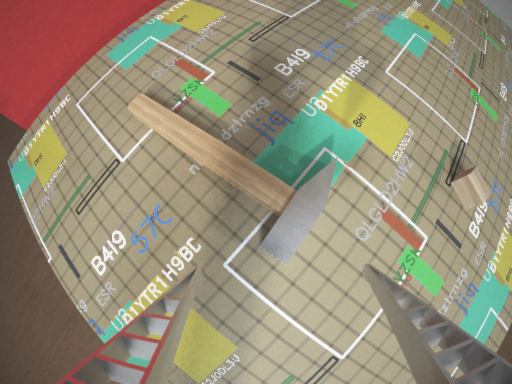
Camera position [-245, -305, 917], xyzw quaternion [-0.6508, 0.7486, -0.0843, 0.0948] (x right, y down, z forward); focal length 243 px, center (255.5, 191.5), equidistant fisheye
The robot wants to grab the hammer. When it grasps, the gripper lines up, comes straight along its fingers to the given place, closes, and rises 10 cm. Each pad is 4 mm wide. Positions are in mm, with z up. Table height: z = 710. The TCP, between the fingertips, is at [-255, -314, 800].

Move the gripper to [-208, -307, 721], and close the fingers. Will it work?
No.
